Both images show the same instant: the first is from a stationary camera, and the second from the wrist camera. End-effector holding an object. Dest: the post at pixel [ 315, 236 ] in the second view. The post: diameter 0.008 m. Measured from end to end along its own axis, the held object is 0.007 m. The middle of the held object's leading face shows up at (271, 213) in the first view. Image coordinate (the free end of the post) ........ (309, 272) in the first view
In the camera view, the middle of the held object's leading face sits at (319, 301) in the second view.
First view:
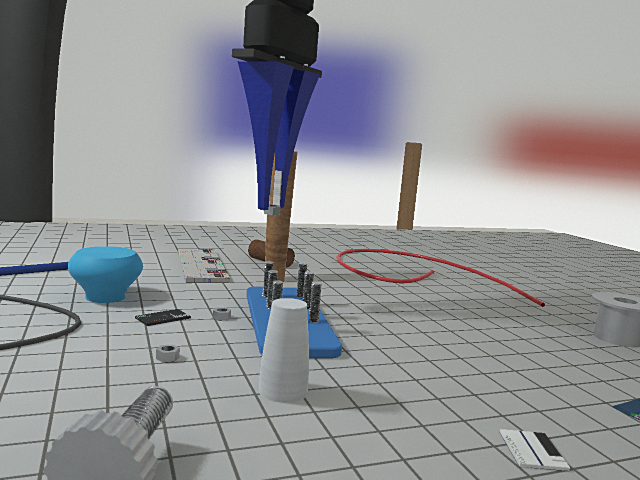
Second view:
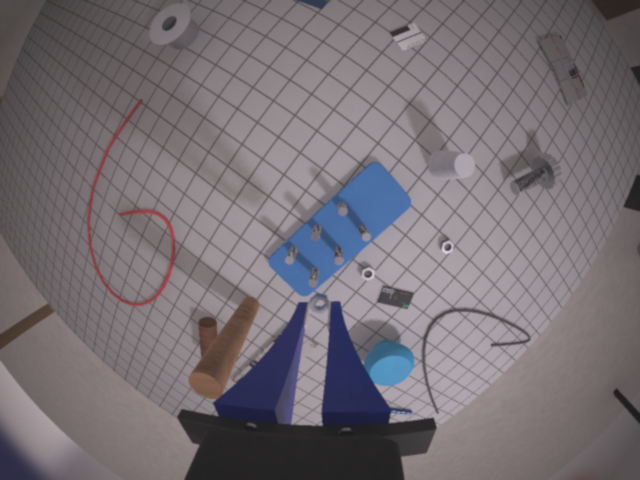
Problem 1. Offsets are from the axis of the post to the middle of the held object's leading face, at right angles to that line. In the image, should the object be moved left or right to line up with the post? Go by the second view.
Left

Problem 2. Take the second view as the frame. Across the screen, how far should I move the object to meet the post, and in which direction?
11.3 mm to the left

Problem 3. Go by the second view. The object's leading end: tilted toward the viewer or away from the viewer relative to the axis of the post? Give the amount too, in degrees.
away, 2 degrees

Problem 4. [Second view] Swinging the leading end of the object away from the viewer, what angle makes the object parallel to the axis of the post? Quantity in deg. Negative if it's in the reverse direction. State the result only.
-2

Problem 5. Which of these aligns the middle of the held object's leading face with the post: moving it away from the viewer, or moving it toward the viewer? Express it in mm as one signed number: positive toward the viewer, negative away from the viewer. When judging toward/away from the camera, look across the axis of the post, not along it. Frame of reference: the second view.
36.7

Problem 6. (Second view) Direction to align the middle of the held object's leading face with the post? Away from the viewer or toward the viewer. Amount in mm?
toward, 36.7 mm
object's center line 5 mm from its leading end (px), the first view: (272, 207)
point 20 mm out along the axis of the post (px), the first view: (311, 248)
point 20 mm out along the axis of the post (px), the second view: (313, 243)
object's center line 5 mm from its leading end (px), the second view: (319, 304)
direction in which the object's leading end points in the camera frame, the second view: [0.00, -0.23, 0.97]
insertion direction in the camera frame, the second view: [0.05, -0.26, 0.96]
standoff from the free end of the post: 43.4 mm
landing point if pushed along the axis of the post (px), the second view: (321, 278)
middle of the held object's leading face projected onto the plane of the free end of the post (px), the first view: (268, 264)
